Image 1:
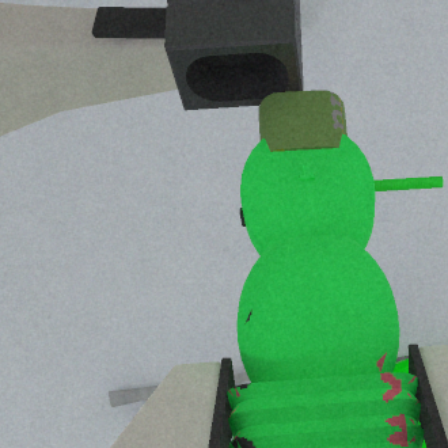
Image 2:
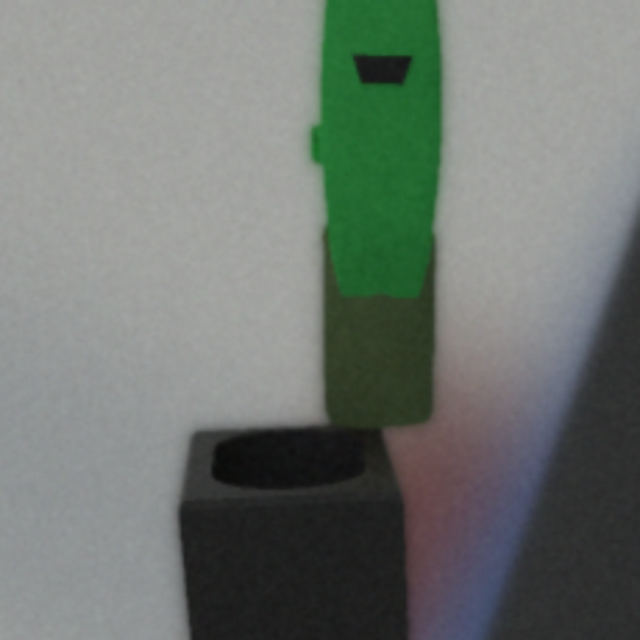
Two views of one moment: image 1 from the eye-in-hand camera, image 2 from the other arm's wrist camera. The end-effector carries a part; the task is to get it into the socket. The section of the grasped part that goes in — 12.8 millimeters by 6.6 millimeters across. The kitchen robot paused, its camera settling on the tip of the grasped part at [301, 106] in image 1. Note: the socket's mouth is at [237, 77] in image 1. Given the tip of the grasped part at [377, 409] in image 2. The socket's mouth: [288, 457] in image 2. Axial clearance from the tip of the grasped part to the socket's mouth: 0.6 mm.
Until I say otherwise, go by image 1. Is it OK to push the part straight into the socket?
No. Tilt the part's tail end 3 degrees toward the viewer, pivoting on its tip. Twist it 3 degrees anticlockwise, as seen from its tail end. Shift the part 9.2 mm to the left and 4.5 mm toward the viewer. Then slide it straight in.
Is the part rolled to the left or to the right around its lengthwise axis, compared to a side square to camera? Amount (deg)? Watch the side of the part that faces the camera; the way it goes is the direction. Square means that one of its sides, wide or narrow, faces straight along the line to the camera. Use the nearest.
0 degrees
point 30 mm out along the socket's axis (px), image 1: [237, 252]
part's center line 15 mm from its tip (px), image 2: [378, 142]
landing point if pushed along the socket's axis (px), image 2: [378, 420]
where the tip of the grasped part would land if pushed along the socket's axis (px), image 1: [301, 103]
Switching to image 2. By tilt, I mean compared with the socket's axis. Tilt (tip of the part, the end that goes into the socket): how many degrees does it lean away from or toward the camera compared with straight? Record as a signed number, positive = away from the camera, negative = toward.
-2°
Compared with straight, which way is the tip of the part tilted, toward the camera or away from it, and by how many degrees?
Toward the camera, 2°
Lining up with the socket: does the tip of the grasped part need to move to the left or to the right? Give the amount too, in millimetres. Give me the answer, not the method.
left, 5.4 mm
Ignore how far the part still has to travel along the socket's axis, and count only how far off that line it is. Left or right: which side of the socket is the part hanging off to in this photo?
right
